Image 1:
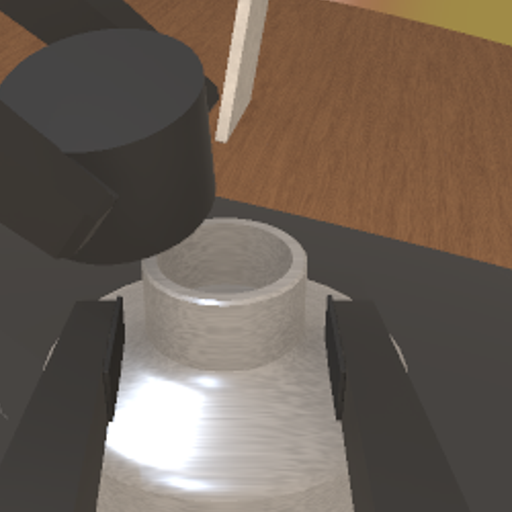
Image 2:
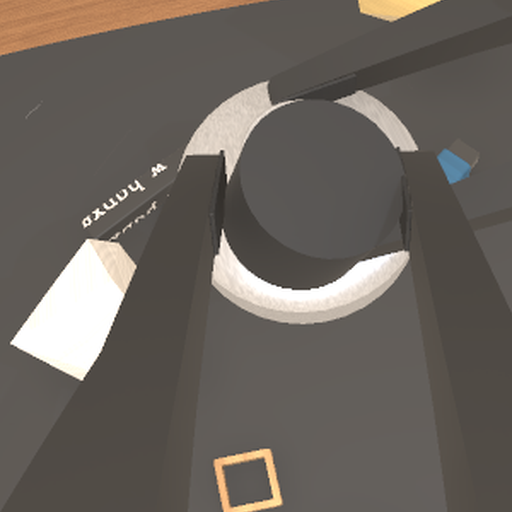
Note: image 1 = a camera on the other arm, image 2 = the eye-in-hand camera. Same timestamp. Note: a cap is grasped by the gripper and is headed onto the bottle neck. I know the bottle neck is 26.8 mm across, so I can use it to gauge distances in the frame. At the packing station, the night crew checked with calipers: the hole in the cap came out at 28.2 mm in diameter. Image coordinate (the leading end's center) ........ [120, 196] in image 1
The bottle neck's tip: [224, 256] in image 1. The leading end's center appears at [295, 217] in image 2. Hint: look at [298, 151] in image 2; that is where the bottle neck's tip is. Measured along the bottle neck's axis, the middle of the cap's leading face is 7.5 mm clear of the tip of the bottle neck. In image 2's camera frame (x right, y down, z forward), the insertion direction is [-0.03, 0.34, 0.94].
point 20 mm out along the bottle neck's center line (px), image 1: [224, 142]
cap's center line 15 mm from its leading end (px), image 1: [105, 124]
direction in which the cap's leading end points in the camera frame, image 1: [0.06, 0.62, 0.79]
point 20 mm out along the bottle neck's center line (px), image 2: [296, 111]
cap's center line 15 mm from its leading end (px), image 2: [314, 191]
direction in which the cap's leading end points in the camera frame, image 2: [-0.29, 0.35, 0.89]
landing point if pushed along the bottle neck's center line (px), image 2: [296, 228]
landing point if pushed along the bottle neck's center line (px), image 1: [123, 236]

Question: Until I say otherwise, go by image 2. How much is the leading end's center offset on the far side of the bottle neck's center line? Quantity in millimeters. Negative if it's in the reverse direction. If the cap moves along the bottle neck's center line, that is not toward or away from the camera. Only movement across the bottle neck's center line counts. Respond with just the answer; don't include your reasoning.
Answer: -18

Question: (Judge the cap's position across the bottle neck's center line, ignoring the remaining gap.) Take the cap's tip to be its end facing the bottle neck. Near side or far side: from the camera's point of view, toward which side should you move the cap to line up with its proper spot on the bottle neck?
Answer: Far side

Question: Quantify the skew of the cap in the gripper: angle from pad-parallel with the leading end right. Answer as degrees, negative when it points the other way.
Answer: -16

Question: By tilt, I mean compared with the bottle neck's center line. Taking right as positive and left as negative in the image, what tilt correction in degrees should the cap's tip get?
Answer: 16°

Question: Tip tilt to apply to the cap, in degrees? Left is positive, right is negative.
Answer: -16°
